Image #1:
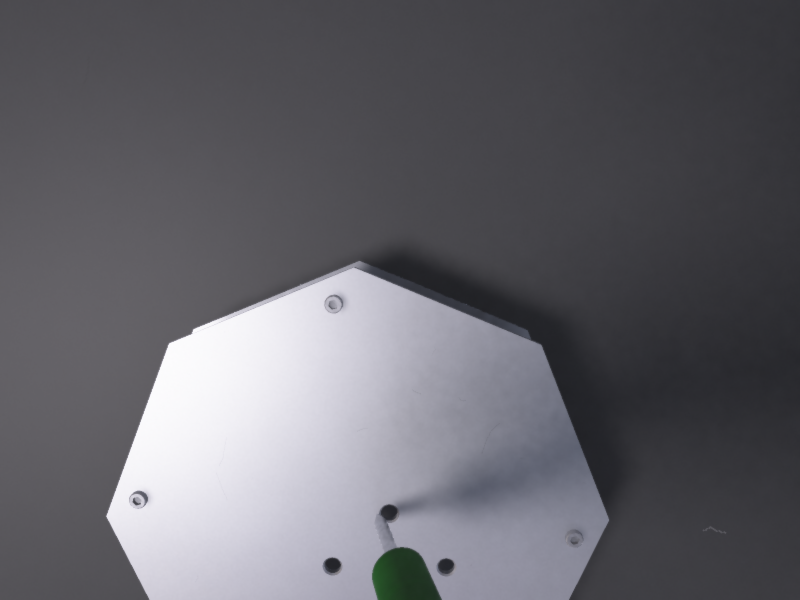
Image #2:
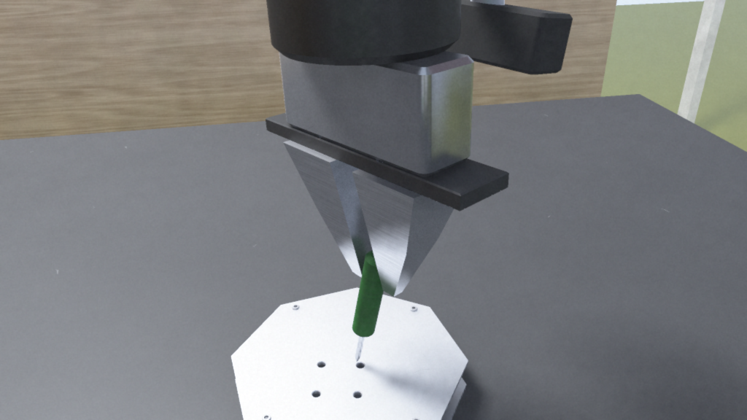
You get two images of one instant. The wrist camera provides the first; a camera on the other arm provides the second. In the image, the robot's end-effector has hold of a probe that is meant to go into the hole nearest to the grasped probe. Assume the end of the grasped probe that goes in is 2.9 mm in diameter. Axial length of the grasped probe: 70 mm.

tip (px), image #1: (377, 514)
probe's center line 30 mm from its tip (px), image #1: (405, 590)
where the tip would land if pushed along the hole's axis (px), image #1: (377, 513)
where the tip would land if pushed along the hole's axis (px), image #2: (356, 362)
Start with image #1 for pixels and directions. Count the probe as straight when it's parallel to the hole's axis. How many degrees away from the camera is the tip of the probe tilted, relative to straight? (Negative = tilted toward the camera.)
3°
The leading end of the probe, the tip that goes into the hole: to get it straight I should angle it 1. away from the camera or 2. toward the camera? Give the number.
2
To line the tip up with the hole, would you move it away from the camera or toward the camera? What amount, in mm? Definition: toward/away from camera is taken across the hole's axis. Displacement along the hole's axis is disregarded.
toward, 0.3 mm
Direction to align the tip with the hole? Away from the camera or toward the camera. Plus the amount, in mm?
toward, 0.3 mm
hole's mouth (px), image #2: (360, 365)
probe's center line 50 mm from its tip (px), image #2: (371, 288)
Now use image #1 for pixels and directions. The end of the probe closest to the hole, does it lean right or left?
It leans left.
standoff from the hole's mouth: 0.2 mm
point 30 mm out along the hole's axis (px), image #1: (384, 595)
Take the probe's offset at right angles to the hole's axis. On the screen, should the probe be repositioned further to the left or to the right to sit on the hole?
It should be repositioned further to the right.
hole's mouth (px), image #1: (389, 513)
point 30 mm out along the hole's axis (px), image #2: (358, 315)
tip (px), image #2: (356, 362)
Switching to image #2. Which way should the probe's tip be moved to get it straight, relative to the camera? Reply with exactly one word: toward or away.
toward
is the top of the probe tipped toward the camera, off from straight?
yes
